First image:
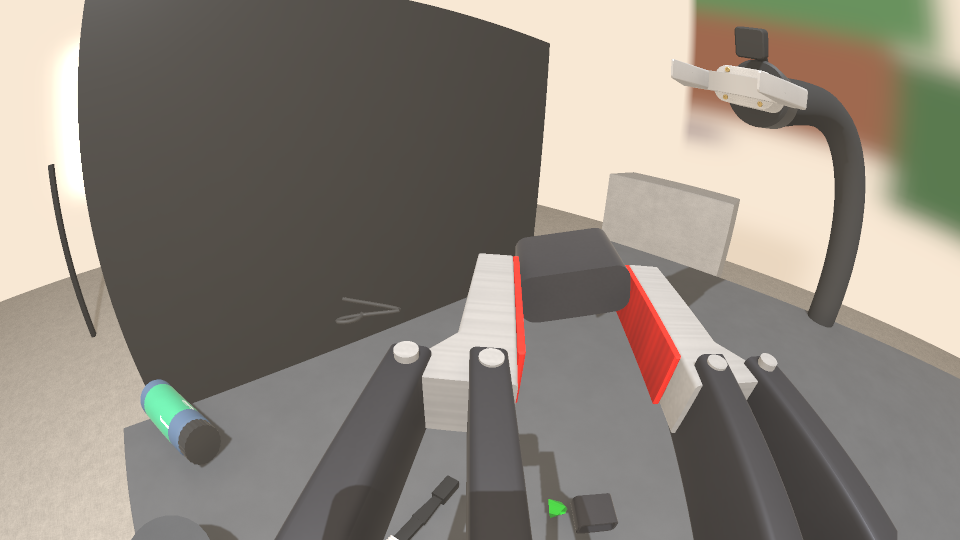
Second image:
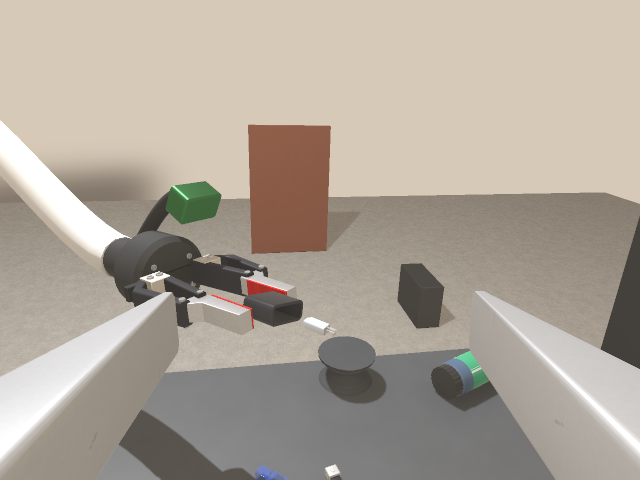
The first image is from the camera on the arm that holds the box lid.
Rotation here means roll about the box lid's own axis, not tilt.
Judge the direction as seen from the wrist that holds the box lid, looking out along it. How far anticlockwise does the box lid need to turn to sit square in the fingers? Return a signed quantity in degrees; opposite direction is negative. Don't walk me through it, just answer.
-14
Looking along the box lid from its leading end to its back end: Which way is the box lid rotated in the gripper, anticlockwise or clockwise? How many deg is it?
14° clockwise
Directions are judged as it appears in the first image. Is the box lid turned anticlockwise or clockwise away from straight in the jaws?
Anticlockwise
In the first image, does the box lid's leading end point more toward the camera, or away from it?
Away
